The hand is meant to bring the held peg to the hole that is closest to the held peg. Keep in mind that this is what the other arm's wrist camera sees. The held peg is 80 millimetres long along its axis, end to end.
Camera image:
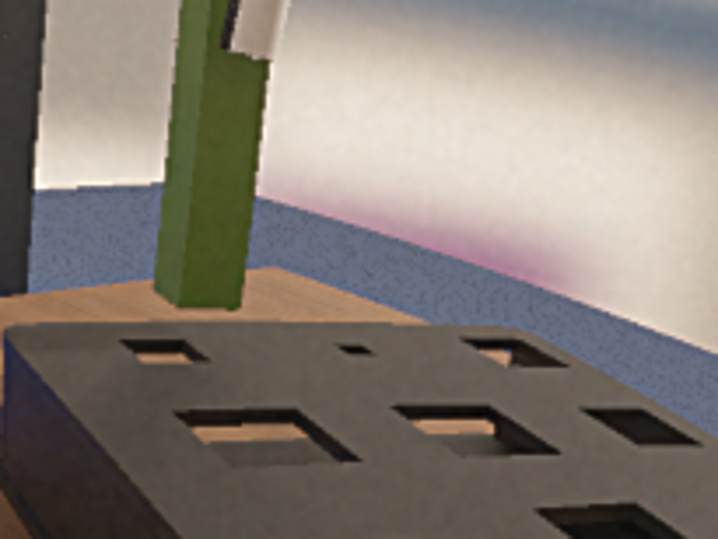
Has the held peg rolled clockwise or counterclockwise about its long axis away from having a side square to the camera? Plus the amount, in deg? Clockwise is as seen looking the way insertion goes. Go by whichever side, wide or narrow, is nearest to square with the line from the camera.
Counterclockwise, 26°

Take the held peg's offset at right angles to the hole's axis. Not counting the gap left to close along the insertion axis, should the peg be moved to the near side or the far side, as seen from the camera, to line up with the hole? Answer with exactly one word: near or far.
near

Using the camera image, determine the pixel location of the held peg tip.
(195, 301)

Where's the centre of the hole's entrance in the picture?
(164, 350)

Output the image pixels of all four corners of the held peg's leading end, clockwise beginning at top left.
(156, 293), (210, 293), (236, 310), (179, 310)

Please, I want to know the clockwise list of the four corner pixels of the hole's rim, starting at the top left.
(118, 339), (183, 339), (212, 361), (144, 363)

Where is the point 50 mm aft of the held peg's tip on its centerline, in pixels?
(217, 108)

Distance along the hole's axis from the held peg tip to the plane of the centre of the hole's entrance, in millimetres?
8.7 mm

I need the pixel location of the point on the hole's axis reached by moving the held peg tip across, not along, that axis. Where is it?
(168, 316)

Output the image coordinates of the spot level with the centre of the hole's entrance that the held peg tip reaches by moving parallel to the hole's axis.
(192, 334)
